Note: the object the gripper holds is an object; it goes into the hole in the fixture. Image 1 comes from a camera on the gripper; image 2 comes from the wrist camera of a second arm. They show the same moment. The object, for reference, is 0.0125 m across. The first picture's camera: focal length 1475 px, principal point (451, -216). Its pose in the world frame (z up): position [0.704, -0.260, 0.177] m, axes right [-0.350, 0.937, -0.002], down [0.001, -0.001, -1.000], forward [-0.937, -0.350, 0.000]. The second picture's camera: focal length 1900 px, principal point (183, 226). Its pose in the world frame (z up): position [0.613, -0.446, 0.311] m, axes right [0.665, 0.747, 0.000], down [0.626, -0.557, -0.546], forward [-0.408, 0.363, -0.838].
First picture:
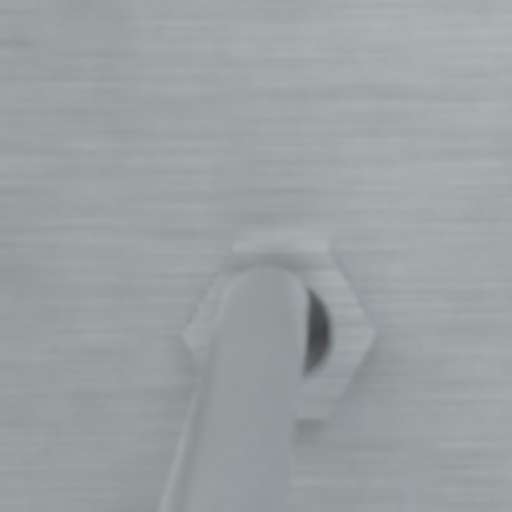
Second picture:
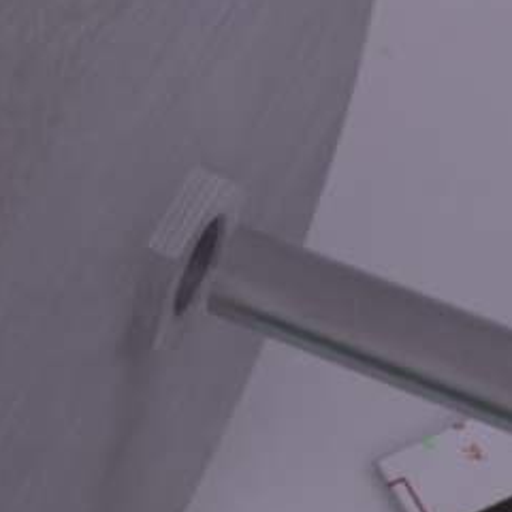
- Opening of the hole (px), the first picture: (279, 334)
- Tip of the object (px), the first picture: (265, 309)
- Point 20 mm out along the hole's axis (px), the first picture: (264, 393)
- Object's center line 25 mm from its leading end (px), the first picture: (250, 382)
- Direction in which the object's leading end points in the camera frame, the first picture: [-0.05, 0.00, 1.00]
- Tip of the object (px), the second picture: (226, 268)
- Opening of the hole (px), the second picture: (200, 268)
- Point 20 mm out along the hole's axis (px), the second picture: (338, 327)
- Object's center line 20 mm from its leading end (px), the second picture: (371, 325)
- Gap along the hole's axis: 4 mm
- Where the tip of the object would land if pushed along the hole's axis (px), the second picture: (195, 255)
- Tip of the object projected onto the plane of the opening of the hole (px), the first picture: (269, 298)
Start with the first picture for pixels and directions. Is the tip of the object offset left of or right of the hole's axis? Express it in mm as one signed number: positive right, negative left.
-3
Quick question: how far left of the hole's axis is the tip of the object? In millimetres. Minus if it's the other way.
3
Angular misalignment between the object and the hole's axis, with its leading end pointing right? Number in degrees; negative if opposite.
-2
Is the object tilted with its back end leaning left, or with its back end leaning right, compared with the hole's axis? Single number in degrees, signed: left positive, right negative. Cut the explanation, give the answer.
-2
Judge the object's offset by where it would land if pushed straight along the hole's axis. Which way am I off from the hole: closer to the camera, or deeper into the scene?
Closer to the camera.
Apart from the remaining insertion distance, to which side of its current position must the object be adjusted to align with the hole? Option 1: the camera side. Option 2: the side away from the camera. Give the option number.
2
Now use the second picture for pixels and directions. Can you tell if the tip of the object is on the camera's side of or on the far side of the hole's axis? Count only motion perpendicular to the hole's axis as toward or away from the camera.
Camera's side
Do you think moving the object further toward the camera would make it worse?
Yes
